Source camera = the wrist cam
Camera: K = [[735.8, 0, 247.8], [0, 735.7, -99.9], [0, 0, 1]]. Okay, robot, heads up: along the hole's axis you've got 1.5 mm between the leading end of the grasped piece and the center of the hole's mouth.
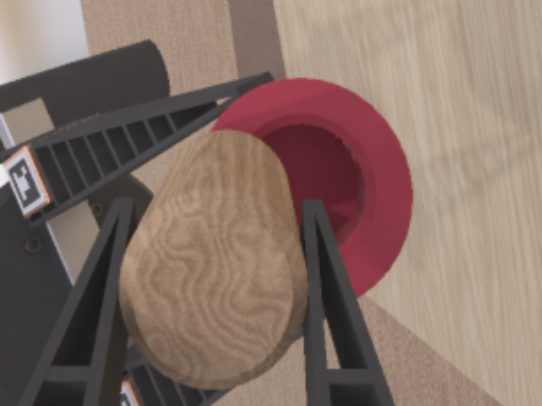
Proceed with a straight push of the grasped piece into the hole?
No. Swing the grasped piece's rear end 3 degrees to the left and 7 degrees toward the top of the picture, pivoting on its tip. Shift the grasped piece 14.4 mm to the right. Then slide it straight in.
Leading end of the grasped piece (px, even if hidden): [226, 192]
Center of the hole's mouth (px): [302, 190]
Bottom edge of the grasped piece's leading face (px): [226, 246]
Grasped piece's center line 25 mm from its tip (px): [221, 231]
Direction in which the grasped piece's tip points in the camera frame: [0.01, 0.15, 0.99]
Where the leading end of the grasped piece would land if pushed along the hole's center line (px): [227, 191]
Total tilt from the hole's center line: 8 degrees
